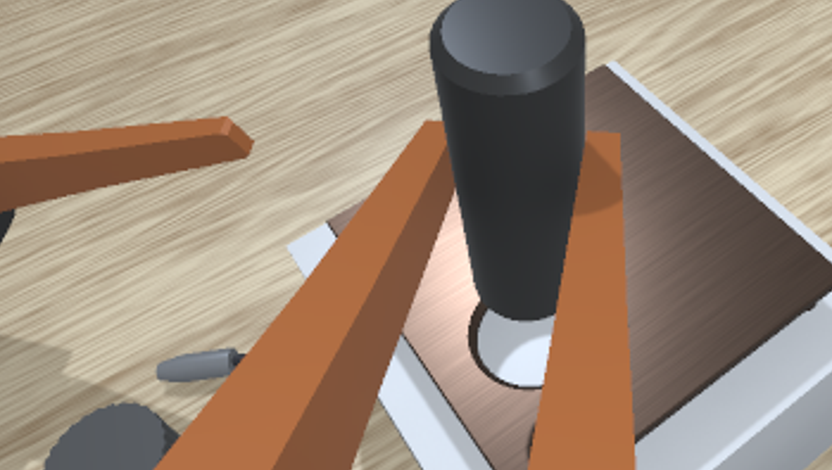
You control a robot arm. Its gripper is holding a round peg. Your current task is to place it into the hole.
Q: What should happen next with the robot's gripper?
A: Swing the round peg's top 4° to the left and 4° further from the camera, pivoting on its leading end. Move the round peg 6.0 mm further from the camera. Then push it straight in.
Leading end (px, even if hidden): (529, 276)
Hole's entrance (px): (534, 327)
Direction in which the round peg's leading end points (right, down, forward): [-0.03, 0.63, 0.78]
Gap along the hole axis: 30.2 mm
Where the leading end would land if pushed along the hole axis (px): (546, 348)
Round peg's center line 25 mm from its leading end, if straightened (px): (511, 201)
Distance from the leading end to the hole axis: 6.2 mm
